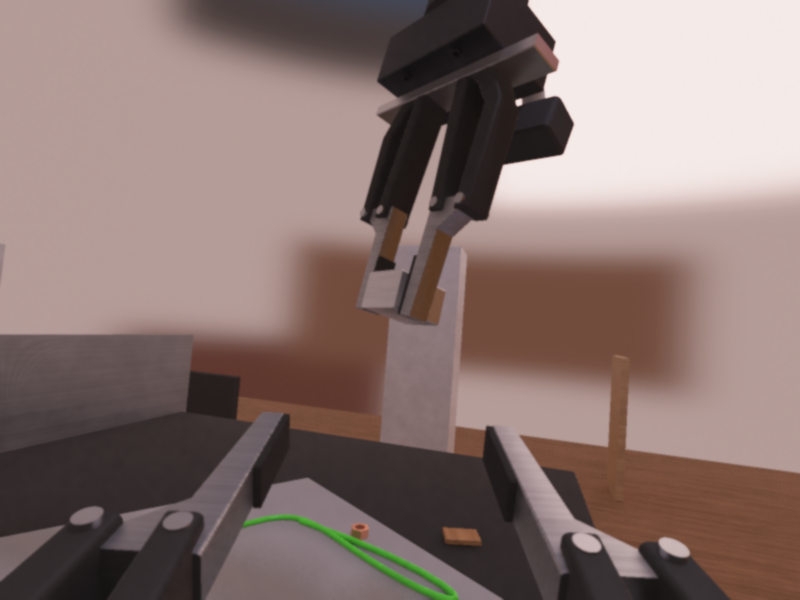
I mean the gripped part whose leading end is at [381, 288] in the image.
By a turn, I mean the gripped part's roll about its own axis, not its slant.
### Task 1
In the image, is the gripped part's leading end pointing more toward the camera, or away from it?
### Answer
Toward
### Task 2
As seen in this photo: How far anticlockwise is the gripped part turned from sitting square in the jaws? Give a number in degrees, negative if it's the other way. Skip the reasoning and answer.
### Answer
5
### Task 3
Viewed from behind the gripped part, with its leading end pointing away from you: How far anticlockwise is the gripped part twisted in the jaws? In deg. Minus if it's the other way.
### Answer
-5
